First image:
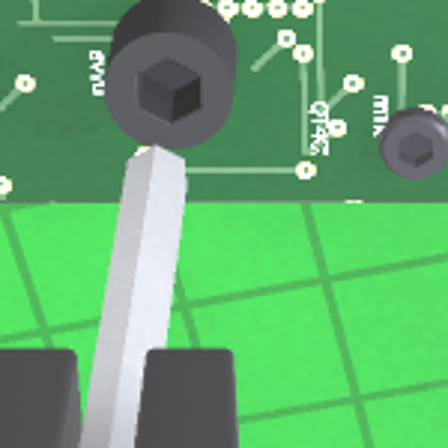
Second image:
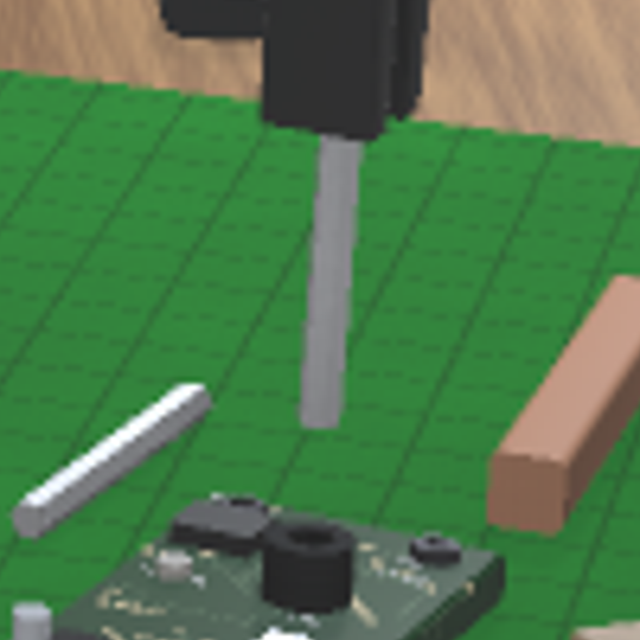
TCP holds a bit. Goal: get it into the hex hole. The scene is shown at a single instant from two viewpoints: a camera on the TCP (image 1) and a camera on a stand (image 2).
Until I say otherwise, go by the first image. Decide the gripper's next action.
It's lined up and straight, so slide it straight in.
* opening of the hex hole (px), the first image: x=168, y=92
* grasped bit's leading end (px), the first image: x=157, y=172
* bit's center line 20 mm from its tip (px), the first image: x=132, y=335
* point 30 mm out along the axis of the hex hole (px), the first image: x=136, y=322
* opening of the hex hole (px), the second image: x=310, y=537
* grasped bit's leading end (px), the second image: x=318, y=423
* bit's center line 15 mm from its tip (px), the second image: x=330, y=274
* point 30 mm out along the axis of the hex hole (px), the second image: x=333, y=239
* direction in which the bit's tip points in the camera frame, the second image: [-0.06, 0.97, 0.23]
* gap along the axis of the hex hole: 11.5 mm
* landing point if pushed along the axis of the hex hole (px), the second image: x=310, y=537
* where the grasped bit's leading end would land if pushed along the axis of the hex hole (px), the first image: x=168, y=91

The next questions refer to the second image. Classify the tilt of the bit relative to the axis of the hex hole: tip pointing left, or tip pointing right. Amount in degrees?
0.0°
